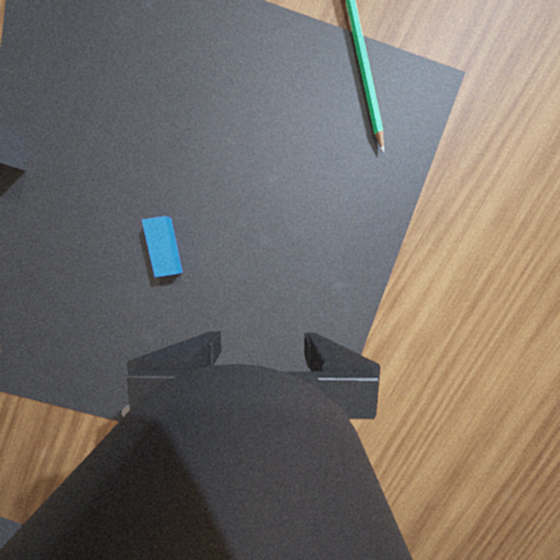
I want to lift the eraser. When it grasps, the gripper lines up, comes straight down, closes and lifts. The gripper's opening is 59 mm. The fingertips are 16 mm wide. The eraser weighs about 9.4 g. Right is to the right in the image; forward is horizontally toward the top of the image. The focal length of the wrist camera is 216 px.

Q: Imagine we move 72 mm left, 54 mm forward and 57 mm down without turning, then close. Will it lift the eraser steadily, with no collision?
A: No

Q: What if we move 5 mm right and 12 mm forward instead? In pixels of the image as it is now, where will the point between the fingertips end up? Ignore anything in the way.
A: (269, 326)

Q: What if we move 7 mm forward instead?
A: (262, 333)

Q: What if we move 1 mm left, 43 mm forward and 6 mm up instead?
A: (259, 284)

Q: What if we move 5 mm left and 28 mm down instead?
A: (258, 328)

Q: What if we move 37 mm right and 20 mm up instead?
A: (320, 355)

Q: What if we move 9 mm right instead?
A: (275, 341)

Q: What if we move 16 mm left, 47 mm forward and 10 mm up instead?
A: (235, 278)
